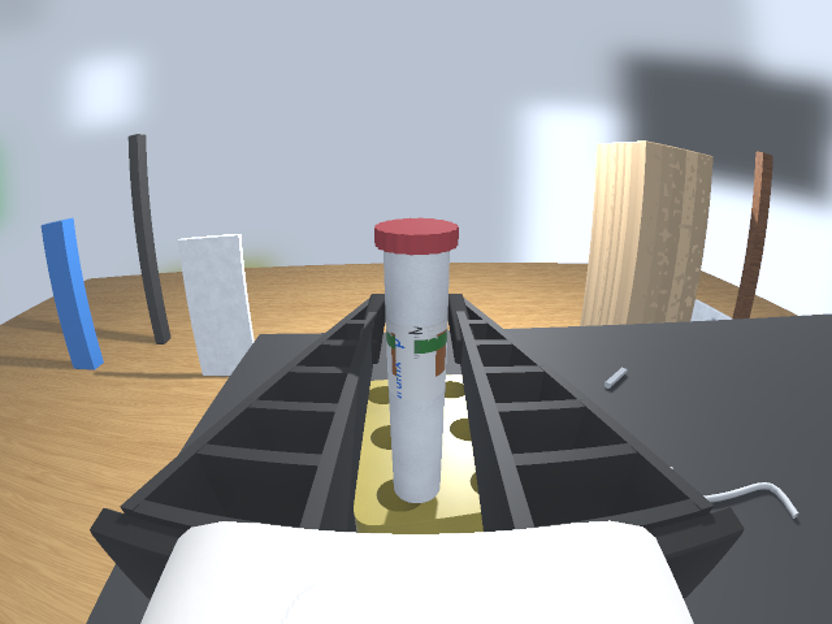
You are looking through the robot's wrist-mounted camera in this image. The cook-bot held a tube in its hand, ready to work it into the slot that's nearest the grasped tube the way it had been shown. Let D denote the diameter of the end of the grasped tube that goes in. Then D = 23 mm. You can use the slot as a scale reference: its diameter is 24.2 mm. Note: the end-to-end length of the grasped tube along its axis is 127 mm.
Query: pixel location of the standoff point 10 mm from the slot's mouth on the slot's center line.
(400, 480)
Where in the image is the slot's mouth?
(400, 494)
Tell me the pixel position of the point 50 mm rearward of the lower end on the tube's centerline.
(416, 409)
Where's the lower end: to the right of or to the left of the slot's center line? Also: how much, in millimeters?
right, 8.2 mm
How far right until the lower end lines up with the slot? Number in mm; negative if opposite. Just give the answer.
-8.2
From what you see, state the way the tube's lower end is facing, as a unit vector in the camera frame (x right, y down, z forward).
[0.00, 0.91, 0.41]
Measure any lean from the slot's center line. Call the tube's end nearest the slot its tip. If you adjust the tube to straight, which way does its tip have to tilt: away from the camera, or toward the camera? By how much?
Toward the camera, 4 degrees
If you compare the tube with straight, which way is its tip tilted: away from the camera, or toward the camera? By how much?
Away from the camera, 4 degrees
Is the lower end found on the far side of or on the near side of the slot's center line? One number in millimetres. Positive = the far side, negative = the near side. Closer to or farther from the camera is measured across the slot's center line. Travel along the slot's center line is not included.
1.3
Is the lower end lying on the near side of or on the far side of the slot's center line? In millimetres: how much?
far side, 1.3 mm
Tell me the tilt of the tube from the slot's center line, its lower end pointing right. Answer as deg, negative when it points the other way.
0
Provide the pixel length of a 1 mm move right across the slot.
2.0
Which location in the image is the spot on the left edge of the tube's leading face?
(396, 487)
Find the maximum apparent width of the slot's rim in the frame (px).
48 px
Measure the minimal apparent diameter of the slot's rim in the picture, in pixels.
34 px
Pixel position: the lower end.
(416, 486)
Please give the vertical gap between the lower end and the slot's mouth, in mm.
3.9 mm
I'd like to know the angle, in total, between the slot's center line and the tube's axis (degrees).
4°
